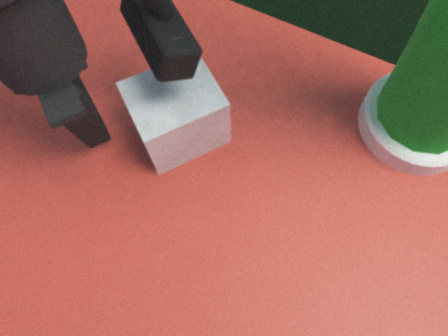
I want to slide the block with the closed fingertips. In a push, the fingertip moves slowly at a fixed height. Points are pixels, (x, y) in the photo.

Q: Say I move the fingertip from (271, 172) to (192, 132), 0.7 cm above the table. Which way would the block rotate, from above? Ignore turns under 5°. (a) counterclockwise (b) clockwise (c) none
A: a
